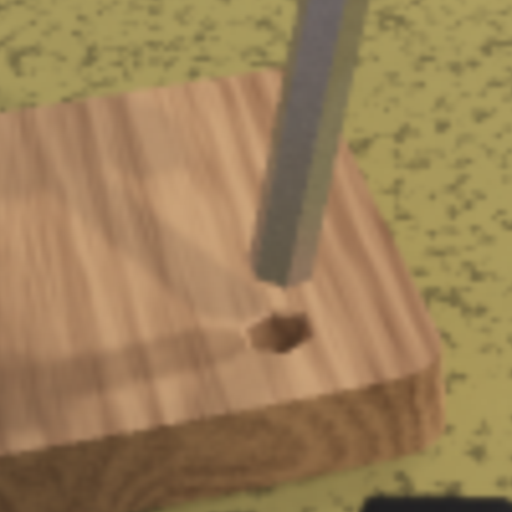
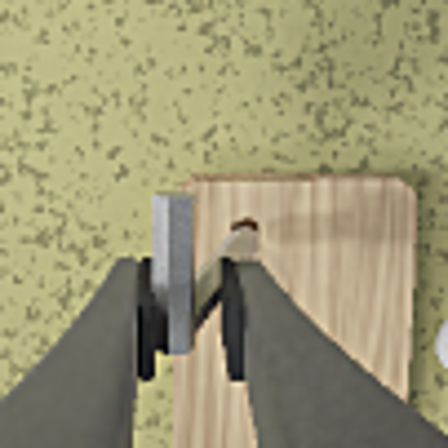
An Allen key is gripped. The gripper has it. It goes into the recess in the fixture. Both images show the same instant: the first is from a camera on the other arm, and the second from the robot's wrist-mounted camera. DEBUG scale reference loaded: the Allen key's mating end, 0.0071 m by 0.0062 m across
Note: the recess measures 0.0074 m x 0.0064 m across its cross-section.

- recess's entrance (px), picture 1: [277, 330]
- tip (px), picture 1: [278, 273]
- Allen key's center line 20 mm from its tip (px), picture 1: [311, 107]
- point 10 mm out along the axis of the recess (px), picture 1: [268, 254]
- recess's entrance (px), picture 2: [247, 233]
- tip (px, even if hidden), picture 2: [246, 240]
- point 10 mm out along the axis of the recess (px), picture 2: [250, 243]
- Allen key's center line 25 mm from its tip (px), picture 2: [223, 268]
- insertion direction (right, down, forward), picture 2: [-0.01, 0.02, 1.00]
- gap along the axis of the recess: 7.4 mm
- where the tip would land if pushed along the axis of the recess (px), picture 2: [243, 233]
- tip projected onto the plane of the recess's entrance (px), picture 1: [285, 329]
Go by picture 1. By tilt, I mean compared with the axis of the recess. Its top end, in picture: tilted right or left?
right
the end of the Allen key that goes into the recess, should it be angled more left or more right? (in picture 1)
right
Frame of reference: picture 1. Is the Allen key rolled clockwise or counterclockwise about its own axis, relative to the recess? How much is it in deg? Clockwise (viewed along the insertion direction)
Hard to tell from this view: somewhere between 12.0° clockwise and 19.0° counterclockwise. A closer look or another angle would help.
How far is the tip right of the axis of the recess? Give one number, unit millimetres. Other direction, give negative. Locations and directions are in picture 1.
0.9
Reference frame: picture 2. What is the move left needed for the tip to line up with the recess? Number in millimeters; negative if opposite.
-0.9
